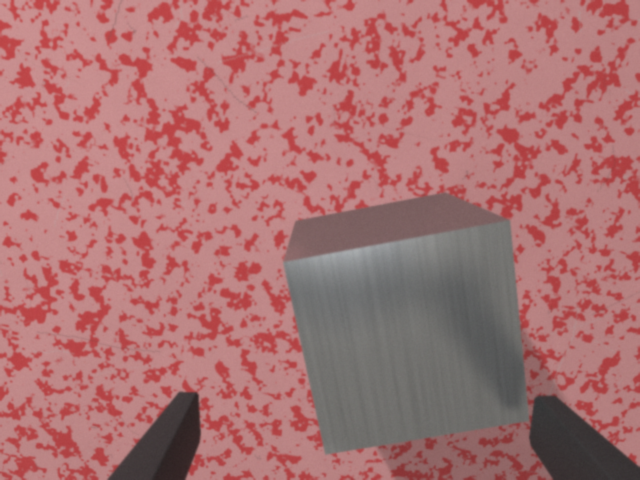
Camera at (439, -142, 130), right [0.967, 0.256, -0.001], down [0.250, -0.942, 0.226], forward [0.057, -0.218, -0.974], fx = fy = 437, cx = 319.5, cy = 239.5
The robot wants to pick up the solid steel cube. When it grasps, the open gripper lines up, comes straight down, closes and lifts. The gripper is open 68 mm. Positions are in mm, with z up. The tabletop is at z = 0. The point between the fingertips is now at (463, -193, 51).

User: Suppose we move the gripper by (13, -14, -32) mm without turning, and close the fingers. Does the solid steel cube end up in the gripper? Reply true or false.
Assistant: false

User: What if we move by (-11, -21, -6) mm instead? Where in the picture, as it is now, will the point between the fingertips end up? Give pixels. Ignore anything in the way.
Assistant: (290, 467)

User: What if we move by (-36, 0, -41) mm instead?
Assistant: (233, 301)
